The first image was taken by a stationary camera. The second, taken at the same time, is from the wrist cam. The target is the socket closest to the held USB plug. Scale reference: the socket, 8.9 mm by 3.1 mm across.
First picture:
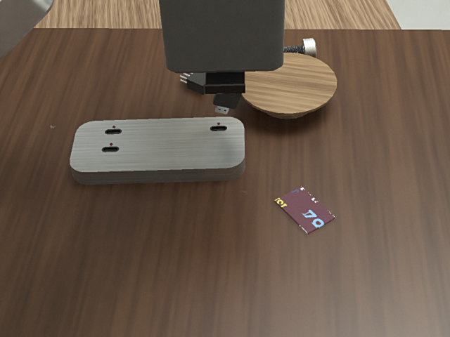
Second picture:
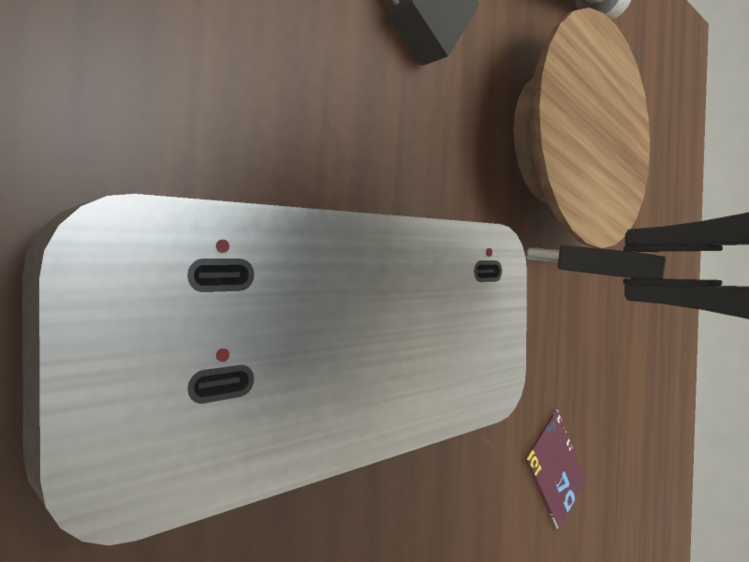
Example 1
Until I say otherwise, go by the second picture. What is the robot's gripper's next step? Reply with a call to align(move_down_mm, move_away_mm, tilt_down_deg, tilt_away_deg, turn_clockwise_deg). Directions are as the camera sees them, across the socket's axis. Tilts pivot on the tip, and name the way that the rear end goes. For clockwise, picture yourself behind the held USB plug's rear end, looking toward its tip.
align(4.1, -1.8, -7, -19, 0)
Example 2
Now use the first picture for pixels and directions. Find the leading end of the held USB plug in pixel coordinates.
(220, 111)
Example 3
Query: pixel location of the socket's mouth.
(218, 128)
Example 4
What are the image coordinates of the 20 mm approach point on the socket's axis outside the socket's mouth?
(217, 103)
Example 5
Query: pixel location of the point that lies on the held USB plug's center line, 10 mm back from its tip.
(225, 101)
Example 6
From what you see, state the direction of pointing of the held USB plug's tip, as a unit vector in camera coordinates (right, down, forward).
[-0.28, 0.60, 0.75]
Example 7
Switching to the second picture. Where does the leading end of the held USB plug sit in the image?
(531, 253)
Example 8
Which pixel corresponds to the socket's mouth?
(488, 271)
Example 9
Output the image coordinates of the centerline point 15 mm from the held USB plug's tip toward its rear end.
(604, 261)
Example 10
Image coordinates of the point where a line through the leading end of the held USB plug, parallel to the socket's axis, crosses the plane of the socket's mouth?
(493, 253)
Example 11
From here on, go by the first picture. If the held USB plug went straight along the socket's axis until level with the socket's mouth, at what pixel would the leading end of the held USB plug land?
(221, 124)
